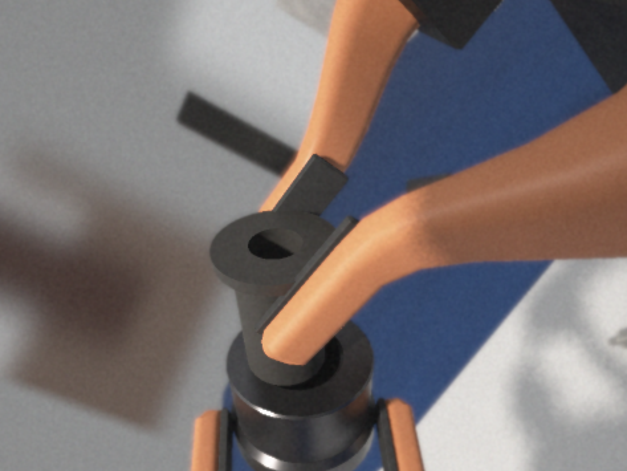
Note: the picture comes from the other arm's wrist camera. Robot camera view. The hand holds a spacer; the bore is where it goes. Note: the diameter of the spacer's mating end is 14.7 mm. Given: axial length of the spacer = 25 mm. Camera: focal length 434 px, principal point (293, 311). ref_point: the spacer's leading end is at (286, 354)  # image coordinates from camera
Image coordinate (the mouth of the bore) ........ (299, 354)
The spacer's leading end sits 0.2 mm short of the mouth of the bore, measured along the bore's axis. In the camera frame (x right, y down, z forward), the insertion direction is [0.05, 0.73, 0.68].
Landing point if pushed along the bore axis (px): (286, 354)
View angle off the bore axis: 41 degrees
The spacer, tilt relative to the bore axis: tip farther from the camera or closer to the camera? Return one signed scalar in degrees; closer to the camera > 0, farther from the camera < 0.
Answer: 0
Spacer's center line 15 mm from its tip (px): (280, 294)
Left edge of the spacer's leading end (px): (247, 357)
